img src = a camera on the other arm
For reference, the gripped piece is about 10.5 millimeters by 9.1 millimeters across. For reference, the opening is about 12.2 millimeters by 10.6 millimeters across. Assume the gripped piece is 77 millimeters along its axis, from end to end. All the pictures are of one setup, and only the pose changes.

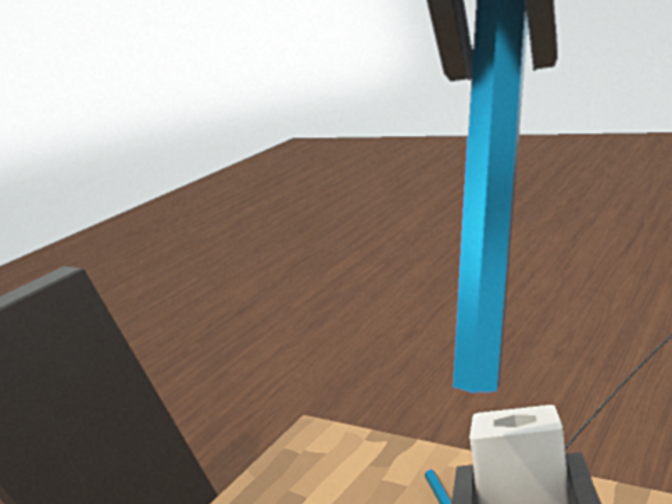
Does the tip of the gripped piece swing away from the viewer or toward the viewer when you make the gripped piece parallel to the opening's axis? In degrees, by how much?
Toward, 3.8°

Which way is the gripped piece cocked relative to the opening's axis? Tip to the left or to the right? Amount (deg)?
Left, 10.6°

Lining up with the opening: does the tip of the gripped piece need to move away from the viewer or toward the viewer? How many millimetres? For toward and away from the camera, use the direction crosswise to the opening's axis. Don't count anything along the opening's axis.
Away, 16 mm
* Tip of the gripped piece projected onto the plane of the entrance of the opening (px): (483, 444)

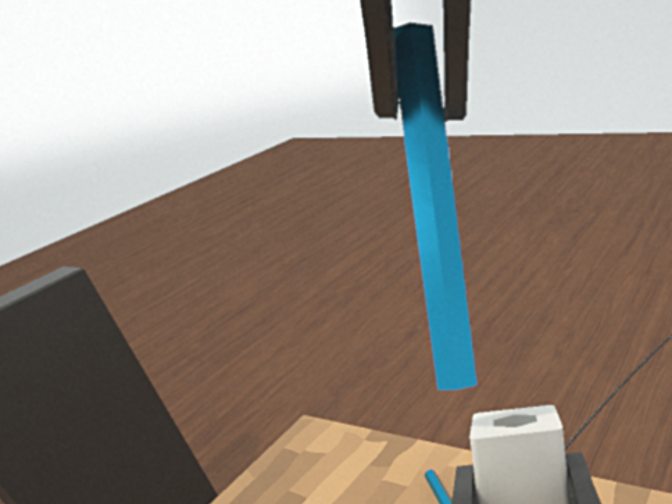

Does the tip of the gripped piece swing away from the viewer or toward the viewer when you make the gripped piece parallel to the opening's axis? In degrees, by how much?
0.0°

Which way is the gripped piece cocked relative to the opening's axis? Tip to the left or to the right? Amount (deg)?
0.0°
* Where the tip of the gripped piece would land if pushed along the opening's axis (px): (463, 426)

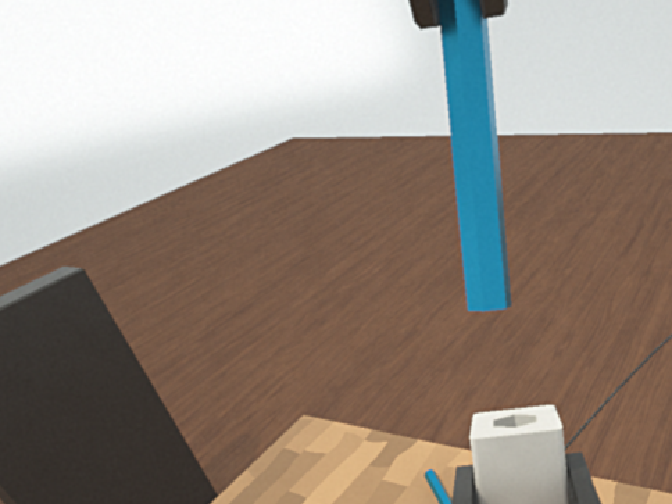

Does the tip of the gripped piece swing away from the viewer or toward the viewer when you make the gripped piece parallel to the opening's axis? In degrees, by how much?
Toward, 1.0°

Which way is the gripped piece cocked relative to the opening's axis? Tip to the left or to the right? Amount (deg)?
Left, 1.4°
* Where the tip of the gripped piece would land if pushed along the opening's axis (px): (502, 422)

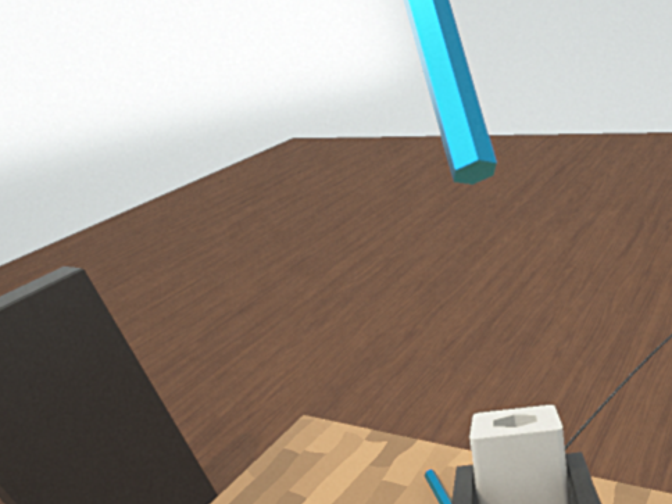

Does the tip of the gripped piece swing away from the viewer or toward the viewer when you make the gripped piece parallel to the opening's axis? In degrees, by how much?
Away, 19.6°

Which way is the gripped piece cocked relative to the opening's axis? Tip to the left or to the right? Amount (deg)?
Right, 8.9°

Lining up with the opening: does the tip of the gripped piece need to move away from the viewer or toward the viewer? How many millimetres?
Away, 4 mm
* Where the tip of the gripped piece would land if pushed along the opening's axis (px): (504, 426)

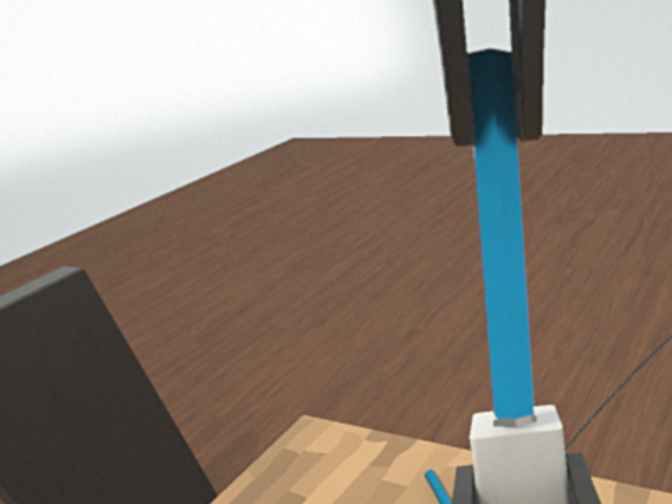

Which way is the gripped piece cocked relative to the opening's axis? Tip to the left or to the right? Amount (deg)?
Left, 2.3°

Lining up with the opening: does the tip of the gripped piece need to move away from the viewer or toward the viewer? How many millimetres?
Away, 4 mm
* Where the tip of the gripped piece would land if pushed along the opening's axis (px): (514, 424)

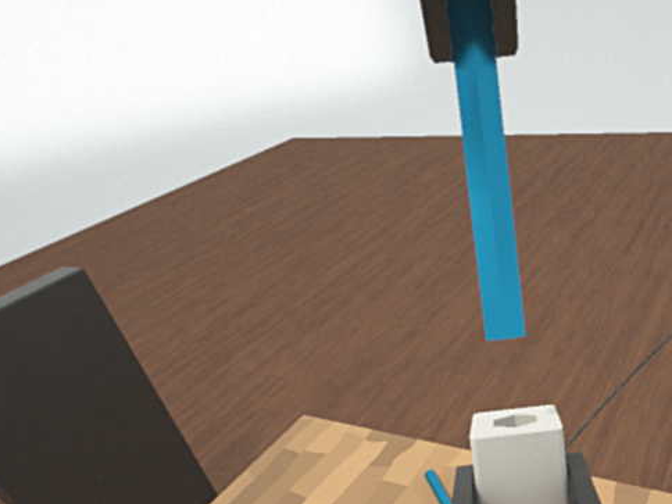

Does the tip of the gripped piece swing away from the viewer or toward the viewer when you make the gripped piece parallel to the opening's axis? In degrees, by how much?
0.0°

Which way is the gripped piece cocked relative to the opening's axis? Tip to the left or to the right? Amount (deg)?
0.0°

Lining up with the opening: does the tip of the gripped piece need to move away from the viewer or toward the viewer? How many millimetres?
0 mm
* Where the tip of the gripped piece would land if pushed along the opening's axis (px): (515, 420)

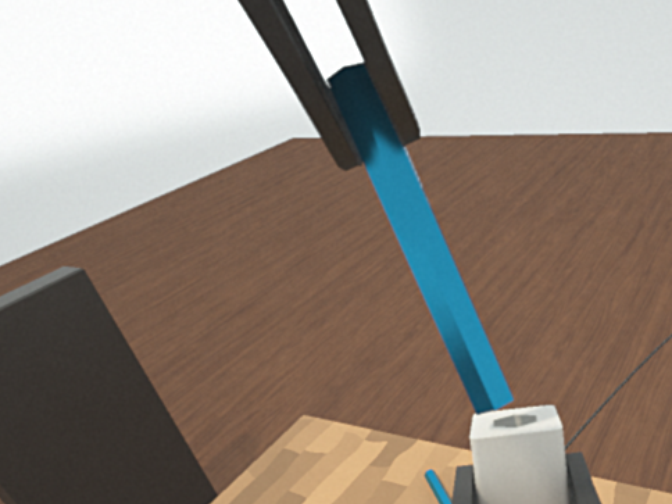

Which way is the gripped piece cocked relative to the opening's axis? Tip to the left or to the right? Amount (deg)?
Right, 16.7°

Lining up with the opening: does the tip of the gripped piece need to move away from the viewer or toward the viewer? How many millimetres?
Away, 4 mm
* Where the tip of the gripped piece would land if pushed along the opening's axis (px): (497, 426)

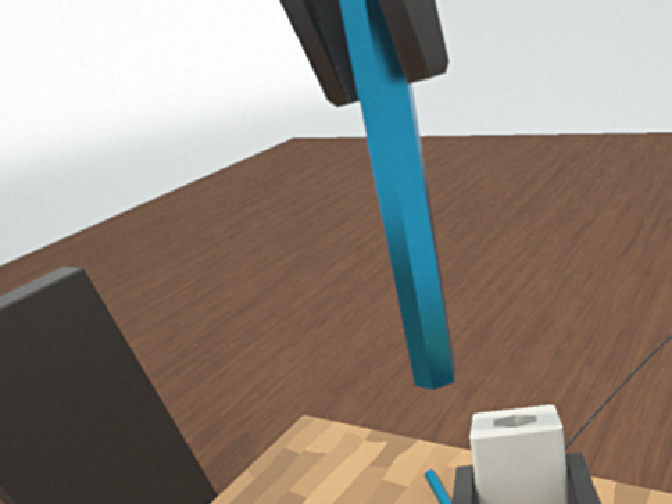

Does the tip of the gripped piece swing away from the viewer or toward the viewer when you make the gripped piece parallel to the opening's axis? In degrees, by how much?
Toward, 19.2°

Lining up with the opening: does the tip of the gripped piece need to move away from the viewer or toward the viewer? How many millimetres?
Away, 1 mm
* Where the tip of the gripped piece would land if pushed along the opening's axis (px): (442, 431)
